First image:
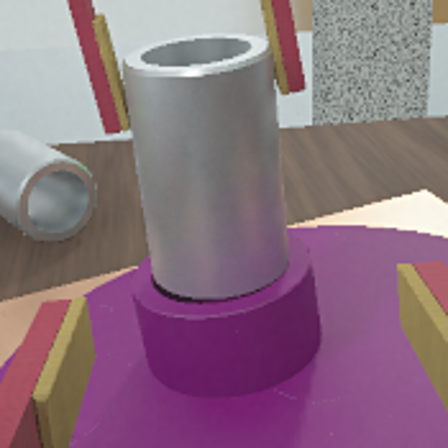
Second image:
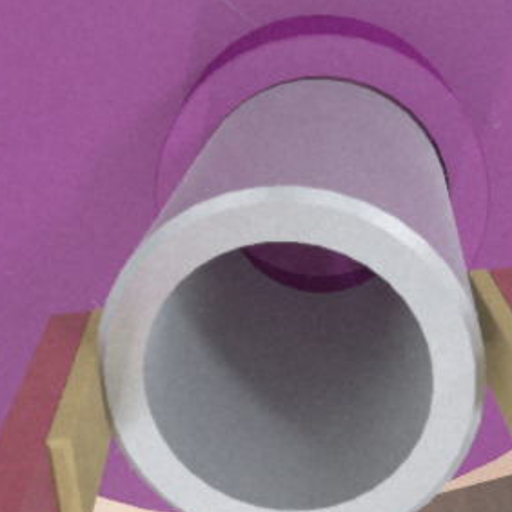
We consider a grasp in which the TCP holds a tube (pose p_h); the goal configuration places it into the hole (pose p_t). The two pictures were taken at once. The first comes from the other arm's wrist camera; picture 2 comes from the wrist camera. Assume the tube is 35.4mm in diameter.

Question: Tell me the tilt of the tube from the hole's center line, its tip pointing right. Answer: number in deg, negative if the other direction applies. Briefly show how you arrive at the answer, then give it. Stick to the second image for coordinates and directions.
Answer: Tip at [318, 204]
50 mm back along its center line: [291, 353]
If it were straight, that would be at [322, 358]
The difference has a component of 31.2 px left
At about 10.58 px/mm, that's 31.2 / 10.58 = 2.9 mm
Its tail end leans asin(2.9 / 50) = 3° that way, so its tip points right
Answer: 3

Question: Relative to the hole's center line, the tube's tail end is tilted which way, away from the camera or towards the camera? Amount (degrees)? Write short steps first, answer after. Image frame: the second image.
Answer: If it were straight, the tube would be seen about 17° from end-on
It's seen about 17° from end-on
Its tail end leans 17 - 17 = 0°
Answer: 0°
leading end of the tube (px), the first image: [220, 262]
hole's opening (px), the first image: [220, 266]
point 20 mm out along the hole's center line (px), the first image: [207, 196]
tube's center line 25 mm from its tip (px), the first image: [210, 173]
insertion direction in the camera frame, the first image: [0.16, 0.92, 0.36]
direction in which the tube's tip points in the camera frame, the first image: [0.10, 0.92, 0.37]
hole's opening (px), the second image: [320, 202]
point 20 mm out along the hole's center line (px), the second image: [322, 249]
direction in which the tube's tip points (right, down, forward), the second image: [0.10, -0.22, 0.97]
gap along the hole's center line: 1.2 mm
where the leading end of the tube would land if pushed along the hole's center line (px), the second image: [318, 202]
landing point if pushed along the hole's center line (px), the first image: [221, 266]
